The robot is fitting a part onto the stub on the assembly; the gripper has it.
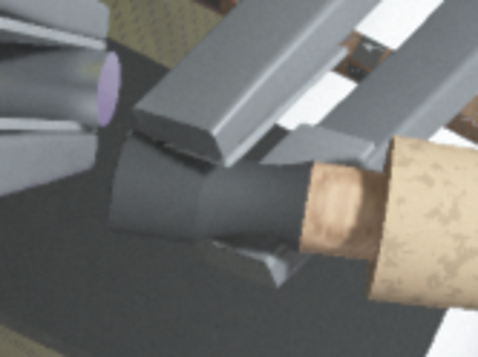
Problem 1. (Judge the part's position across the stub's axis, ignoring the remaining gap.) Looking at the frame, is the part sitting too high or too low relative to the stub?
Too low
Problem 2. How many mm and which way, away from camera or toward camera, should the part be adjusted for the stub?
5.3 mm toward the camera.
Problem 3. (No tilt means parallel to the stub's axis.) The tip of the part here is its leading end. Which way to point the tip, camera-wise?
Away from the camera.
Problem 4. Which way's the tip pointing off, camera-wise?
Toward the camera.
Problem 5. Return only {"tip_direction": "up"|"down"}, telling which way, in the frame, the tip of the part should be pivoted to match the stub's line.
{"tip_direction": "down"}
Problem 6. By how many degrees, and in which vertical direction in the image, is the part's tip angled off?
3° up
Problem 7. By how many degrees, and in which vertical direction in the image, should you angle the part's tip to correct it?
3° down
